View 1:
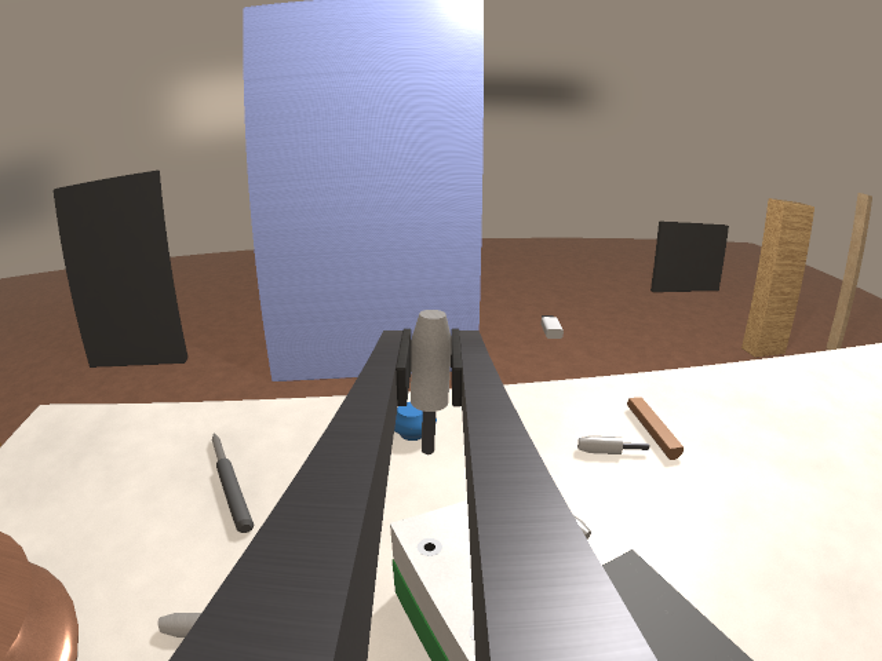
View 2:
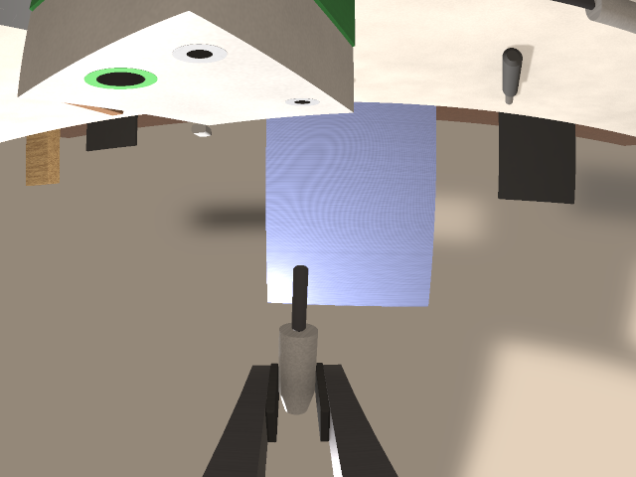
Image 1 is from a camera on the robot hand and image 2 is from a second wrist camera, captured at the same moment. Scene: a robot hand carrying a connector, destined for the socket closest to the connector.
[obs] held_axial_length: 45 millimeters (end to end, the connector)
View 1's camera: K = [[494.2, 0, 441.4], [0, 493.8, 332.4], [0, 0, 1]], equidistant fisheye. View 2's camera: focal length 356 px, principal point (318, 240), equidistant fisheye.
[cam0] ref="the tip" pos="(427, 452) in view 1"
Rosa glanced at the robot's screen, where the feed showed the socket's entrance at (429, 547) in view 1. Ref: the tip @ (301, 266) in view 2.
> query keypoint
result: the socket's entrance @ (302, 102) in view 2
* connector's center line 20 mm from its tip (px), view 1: (429, 395)
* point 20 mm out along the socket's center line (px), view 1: (428, 506)
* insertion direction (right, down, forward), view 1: [0.00, 0.92, 0.39]
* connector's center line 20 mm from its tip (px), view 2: (298, 336)
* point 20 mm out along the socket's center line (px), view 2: (301, 179)
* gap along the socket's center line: 43 mm
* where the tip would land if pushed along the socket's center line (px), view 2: (302, 102)
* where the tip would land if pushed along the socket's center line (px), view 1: (429, 546)

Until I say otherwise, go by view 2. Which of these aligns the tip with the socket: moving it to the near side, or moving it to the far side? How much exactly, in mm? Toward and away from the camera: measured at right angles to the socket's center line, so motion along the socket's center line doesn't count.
0 mm

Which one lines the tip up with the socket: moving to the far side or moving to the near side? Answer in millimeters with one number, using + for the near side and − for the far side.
0

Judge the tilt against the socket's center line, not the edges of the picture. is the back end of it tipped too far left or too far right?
left

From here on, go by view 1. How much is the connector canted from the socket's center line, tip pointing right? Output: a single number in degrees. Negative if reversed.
-2.3

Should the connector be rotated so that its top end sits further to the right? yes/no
no
